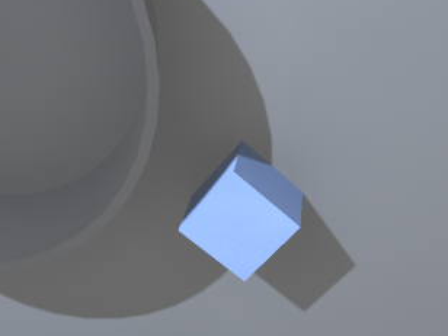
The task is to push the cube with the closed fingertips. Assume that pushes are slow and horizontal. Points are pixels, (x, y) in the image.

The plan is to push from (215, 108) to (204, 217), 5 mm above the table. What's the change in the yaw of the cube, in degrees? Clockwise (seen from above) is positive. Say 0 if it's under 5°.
-25
